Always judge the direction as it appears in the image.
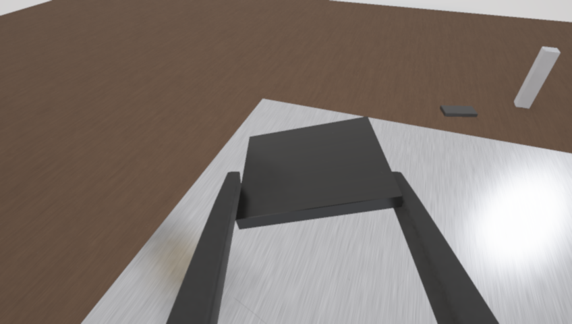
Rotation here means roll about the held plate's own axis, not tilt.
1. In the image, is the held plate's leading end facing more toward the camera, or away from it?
Away
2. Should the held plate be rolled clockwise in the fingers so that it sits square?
Yes
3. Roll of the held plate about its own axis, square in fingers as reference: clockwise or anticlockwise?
Anticlockwise
